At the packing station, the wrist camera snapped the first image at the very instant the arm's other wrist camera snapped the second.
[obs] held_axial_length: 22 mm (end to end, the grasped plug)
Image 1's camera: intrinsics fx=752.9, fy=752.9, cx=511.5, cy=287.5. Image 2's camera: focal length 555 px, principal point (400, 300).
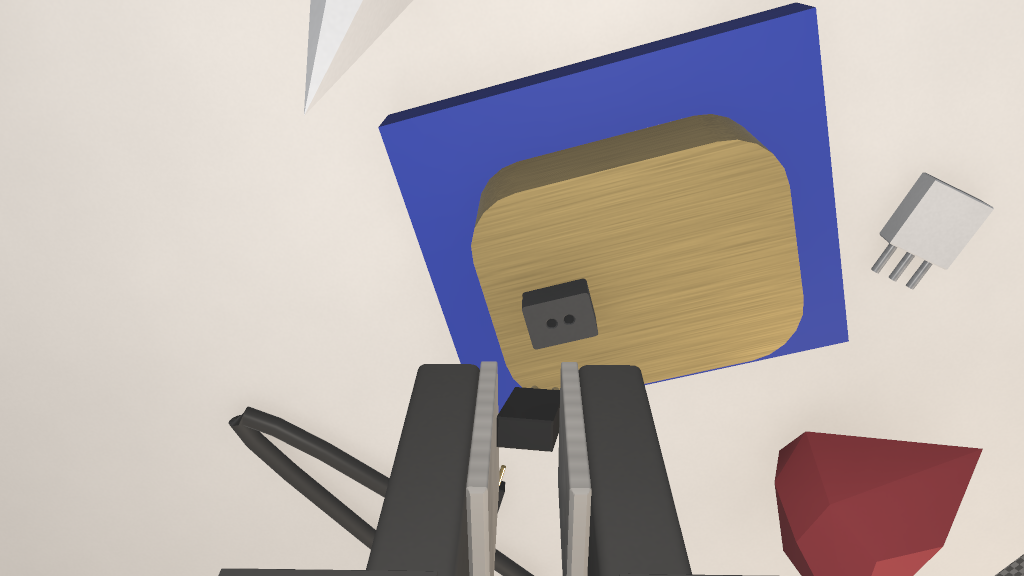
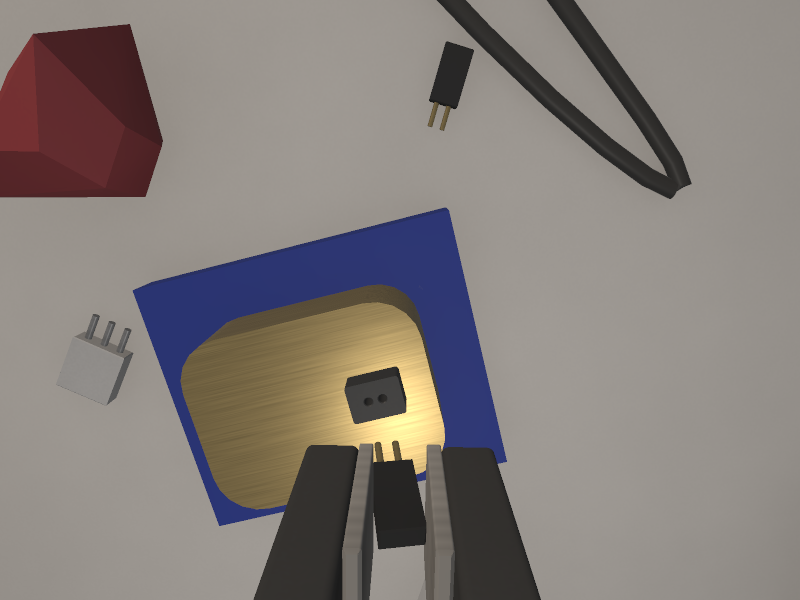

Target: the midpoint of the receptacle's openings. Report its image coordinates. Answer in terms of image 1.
(560, 321)

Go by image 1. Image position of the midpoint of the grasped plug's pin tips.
(545, 390)

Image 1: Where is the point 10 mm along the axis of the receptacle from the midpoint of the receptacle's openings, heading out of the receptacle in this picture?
(562, 347)

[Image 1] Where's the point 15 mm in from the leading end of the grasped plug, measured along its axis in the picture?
(531, 418)

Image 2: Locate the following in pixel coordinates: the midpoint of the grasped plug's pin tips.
(386, 443)

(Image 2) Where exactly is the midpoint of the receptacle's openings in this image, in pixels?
(375, 400)

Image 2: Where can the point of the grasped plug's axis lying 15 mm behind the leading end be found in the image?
(396, 504)

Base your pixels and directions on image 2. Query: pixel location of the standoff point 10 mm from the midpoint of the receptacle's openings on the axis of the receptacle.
(373, 418)

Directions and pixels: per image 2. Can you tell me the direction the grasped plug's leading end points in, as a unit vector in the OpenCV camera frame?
[-0.14, -0.49, 0.86]

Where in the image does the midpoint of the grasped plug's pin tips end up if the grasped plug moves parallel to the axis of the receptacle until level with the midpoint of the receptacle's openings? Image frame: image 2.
(389, 397)

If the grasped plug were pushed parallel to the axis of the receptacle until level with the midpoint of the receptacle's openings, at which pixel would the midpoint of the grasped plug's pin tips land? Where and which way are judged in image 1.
(543, 325)

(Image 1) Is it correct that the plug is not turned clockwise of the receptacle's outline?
No

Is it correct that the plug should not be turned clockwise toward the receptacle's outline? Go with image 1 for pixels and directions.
Yes

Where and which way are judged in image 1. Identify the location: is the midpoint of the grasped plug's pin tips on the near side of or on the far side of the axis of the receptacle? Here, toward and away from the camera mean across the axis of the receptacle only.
far side

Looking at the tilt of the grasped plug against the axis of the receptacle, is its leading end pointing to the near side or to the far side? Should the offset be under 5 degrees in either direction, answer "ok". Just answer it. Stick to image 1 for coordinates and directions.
far side

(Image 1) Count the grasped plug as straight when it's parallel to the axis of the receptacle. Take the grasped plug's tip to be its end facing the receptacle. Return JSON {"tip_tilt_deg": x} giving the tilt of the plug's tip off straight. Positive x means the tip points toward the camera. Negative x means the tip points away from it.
{"tip_tilt_deg": -17}

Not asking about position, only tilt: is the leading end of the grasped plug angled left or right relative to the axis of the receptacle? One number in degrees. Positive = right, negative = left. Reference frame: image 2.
-10

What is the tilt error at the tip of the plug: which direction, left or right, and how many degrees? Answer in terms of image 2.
Left, 10°
